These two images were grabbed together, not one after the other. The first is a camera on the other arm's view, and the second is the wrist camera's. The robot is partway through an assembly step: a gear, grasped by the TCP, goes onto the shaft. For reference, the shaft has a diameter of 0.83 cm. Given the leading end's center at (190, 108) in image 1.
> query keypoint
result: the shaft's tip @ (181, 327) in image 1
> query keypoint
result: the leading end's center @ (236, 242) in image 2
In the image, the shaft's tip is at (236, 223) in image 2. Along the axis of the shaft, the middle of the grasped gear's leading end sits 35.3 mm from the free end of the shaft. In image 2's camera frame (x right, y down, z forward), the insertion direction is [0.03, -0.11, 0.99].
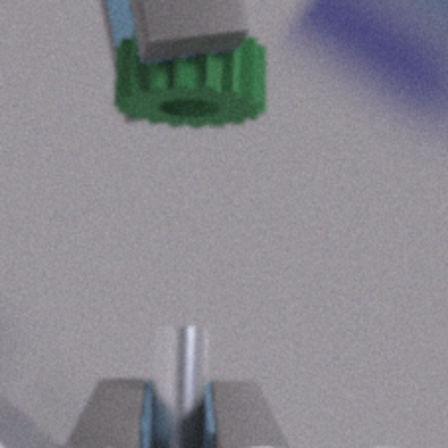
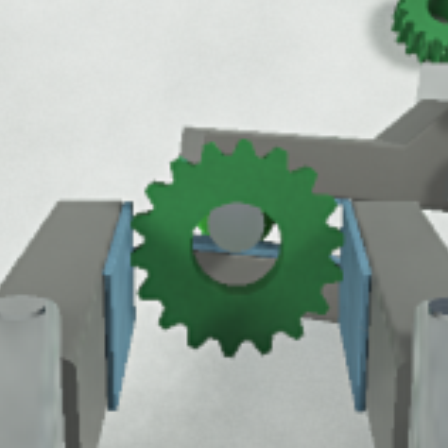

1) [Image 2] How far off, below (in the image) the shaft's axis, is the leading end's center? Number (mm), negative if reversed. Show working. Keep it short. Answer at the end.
Leading end at (236, 242), shaft at (236, 223)
Gap along the axis ≈ 35.3 mm
Pushed straight on, it lands at (236, 222)
Its miss has a component of 1.8 px toward the top of the picture
Scale that way ≈ 6.87 px/mm
Offset = 1.8 / 6.87 = 0.3 mm
Answer: -0.3
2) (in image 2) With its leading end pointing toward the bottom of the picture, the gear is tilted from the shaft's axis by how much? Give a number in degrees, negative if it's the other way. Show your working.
Leading end at (236, 242)
10 mm back along its center line: (237, 249)
If it were straight, that would be at (236, 249)
The difference has a component of 0.0 px toward the bottom of the picture
At about 9.01 px/mm, that's 0.0 / 9.01 = 0.0 mm
Its rear end leans asin(0.0 / 10) = 0° that way
Answer: 0
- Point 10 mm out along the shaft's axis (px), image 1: (183, 264)
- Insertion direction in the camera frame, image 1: [-0.03, 1.00, 0.06]
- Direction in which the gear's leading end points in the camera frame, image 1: [-0.03, 1.00, 0.07]
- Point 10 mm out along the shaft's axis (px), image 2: (236, 228)
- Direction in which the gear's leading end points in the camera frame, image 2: [0.02, -0.11, 0.99]
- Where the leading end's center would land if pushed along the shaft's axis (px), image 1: (182, 328)
